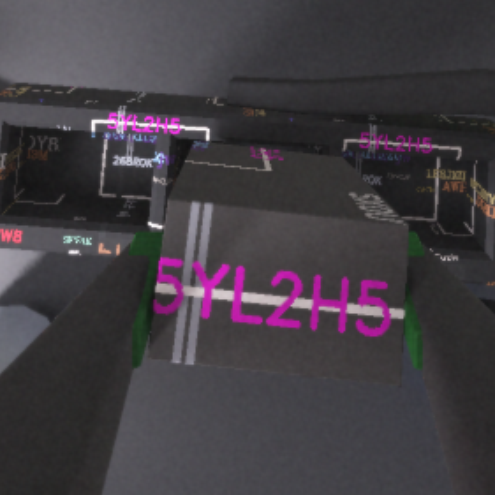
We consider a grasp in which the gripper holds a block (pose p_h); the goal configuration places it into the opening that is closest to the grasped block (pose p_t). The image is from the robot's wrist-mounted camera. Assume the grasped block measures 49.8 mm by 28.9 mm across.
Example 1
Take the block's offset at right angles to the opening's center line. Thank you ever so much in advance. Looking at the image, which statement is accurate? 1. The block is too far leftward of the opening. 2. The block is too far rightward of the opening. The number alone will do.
2

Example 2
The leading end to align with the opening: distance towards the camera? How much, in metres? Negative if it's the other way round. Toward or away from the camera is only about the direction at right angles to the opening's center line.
-0.0006

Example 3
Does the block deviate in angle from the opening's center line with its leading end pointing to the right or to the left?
left

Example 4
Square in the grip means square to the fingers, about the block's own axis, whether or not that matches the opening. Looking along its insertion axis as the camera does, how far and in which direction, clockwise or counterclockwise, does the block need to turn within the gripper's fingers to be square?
It needs to turn 6° counterclockwise in the fingers.

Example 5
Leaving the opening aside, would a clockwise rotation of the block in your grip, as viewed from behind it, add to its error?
Yes

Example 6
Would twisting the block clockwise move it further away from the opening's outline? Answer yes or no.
Yes

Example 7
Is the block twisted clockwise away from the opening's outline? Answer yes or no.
Yes

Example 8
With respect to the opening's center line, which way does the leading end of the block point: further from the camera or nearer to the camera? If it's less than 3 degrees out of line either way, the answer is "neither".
further
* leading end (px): (263, 195)
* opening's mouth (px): (246, 190)
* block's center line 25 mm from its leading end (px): (267, 214)
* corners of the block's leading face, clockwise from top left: (194, 140), (342, 157), (335, 251), (182, 234)
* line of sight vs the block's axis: 12 degrees
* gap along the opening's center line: 0.0064 m
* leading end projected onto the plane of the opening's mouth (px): (263, 188)
